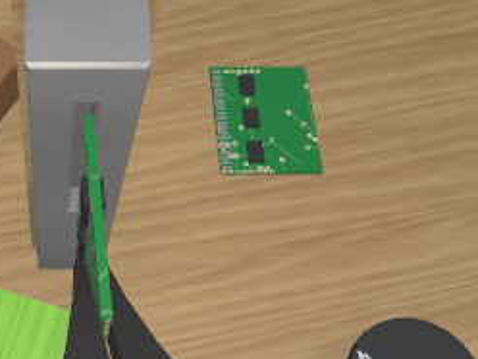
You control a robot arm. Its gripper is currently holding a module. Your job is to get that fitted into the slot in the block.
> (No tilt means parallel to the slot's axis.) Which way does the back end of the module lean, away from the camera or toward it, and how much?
Toward the camera, 5.2 degrees.
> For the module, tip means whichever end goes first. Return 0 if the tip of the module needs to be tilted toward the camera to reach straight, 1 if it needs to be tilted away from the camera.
0
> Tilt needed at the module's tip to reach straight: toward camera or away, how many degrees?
Toward, 5.2°
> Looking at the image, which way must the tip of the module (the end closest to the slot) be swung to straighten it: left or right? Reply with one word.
right
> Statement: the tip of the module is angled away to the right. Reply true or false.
false
